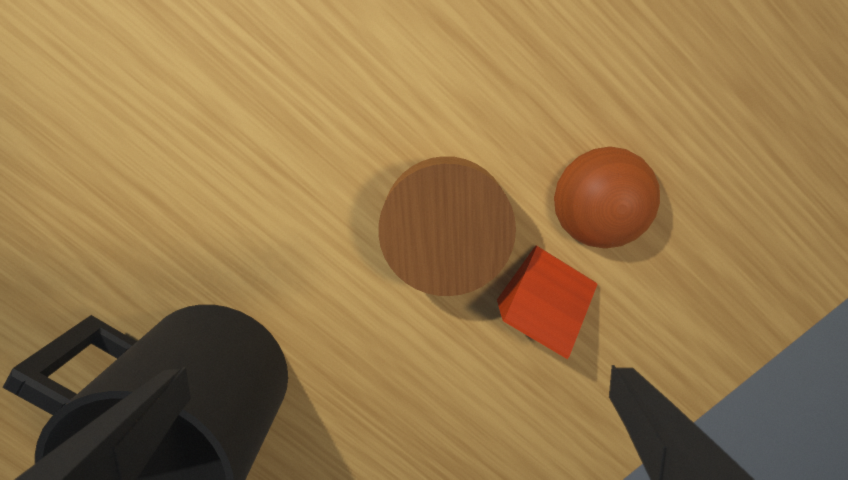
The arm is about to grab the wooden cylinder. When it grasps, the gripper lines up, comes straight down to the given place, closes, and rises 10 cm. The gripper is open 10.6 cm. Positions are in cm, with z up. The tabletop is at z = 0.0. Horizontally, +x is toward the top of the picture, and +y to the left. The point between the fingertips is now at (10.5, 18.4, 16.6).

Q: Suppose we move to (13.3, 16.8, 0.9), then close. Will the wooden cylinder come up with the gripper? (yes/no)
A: no
